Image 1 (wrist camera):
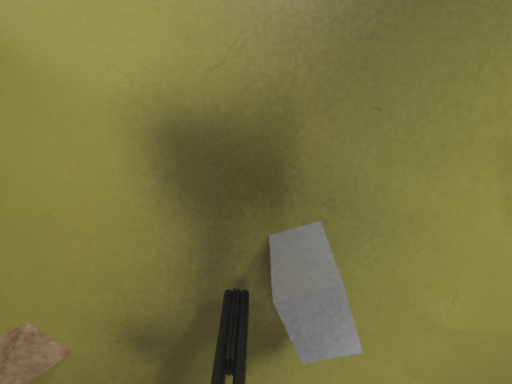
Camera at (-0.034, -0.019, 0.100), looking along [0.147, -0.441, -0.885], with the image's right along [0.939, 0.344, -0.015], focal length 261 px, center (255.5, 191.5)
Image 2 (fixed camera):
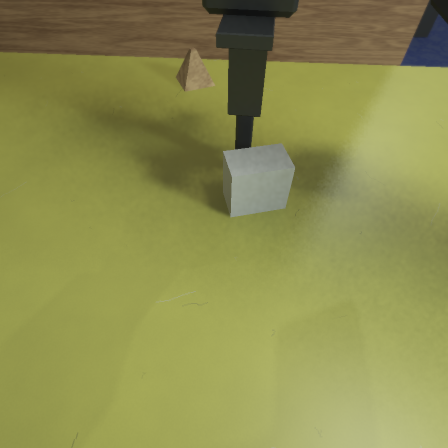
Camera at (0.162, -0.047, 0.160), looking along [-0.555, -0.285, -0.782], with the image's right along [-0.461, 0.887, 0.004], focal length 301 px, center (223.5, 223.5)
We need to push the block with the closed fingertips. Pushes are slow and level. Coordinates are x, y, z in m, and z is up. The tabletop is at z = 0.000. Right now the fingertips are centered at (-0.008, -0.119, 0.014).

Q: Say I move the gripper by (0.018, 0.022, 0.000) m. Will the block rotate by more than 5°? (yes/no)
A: yes

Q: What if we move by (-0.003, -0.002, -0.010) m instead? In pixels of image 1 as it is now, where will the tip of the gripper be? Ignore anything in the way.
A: (231, 280)

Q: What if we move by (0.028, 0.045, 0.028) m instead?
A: (355, 298)

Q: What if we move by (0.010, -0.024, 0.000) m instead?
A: (241, 330)
